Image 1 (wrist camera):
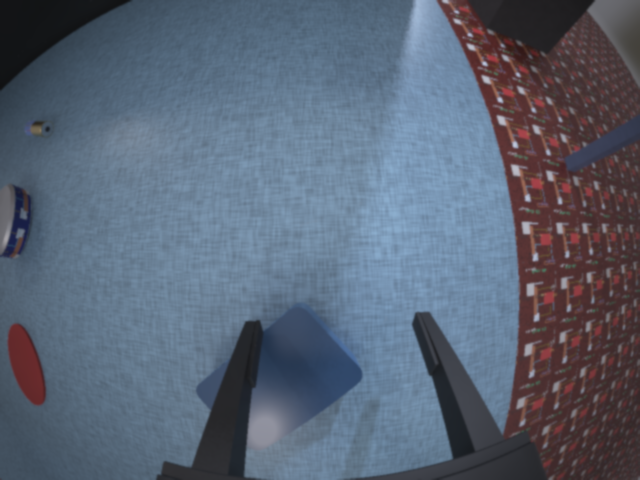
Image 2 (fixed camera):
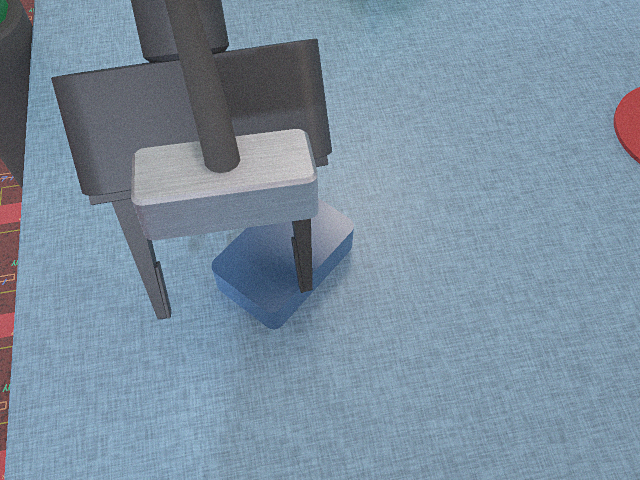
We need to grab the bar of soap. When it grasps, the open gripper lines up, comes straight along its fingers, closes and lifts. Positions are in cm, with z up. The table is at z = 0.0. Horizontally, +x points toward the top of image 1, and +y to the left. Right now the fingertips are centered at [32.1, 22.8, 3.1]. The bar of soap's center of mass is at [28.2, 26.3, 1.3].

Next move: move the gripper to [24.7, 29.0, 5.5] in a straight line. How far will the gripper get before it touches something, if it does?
All the way
